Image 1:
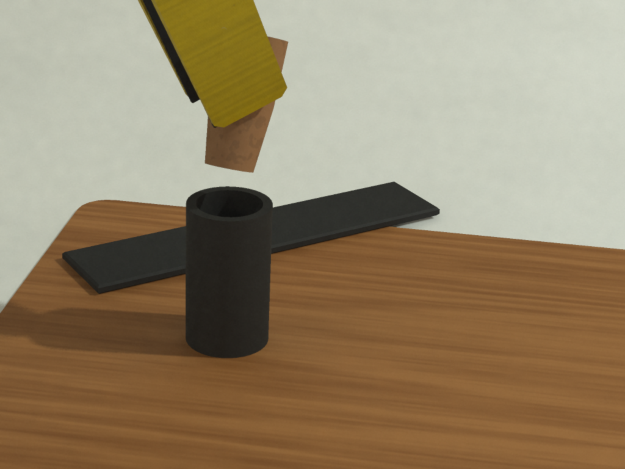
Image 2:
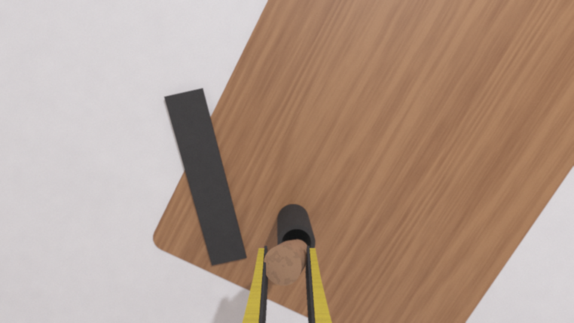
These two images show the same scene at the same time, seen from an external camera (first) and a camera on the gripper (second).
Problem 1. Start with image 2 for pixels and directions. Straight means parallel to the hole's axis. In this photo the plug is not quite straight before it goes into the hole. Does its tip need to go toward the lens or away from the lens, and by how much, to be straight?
Toward the lens, 17.4°
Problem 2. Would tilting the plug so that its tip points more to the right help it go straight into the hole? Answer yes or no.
no
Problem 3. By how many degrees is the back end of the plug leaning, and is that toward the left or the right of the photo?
13.0°, toward the left.
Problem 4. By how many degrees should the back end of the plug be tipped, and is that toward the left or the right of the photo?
13.0°, toward the right.
